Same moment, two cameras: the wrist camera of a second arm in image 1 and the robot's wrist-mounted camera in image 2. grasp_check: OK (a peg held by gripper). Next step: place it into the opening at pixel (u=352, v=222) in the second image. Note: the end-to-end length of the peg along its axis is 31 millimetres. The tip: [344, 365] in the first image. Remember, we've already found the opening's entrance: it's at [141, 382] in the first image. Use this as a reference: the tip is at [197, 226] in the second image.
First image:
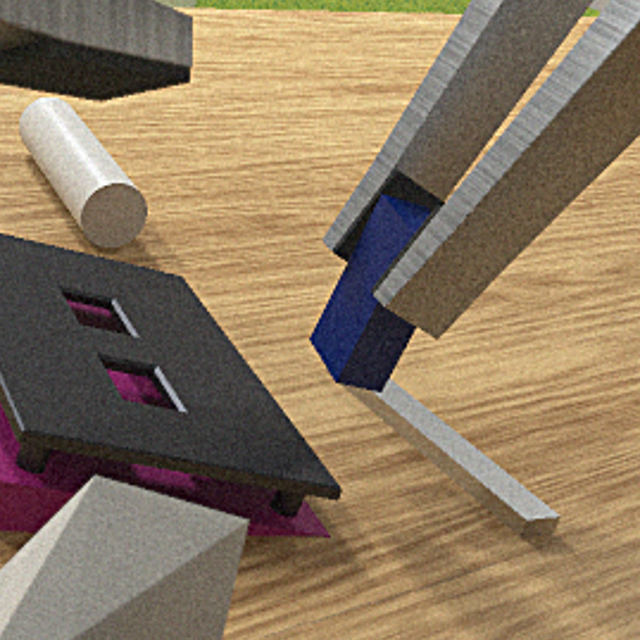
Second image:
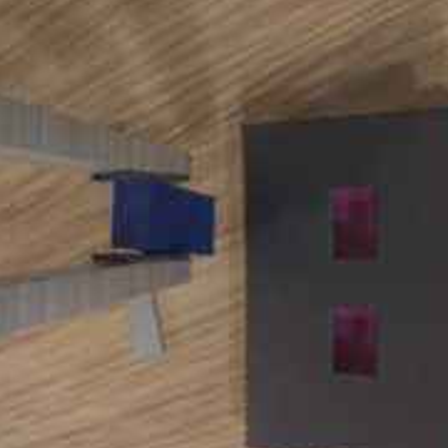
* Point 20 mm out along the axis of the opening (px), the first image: [181, 280]
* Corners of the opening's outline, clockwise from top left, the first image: [101, 355], [155, 366], [182, 409], [125, 398]
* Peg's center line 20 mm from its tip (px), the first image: [393, 272]
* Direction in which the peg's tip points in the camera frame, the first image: [-0.35, 0.81, 0.46]
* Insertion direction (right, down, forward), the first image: [-0.33, 0.86, 0.38]
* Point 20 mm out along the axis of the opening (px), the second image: [330, 222]
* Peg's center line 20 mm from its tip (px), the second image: [156, 218]
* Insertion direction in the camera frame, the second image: [0.54, 0.00, 0.84]
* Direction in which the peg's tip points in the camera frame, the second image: [0.53, 0.09, 0.84]
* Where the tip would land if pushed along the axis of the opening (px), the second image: [217, 226]
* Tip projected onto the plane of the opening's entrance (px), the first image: [320, 418]

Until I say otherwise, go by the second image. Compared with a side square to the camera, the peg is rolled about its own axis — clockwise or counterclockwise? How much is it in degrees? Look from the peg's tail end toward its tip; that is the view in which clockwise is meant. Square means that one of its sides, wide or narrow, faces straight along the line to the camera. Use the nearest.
9 degrees counterclockwise

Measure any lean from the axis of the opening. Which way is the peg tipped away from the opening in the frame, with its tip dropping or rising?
dropping

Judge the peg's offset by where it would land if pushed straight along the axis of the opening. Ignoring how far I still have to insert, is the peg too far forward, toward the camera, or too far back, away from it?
It's too far back.

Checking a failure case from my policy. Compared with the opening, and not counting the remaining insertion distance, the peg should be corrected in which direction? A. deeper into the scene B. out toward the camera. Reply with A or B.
B

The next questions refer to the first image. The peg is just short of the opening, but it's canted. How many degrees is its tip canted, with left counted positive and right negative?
+2°

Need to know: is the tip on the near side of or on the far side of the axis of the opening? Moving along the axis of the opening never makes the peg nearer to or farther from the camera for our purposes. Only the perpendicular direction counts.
Far side

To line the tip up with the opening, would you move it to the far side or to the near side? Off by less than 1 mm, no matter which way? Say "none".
Near side
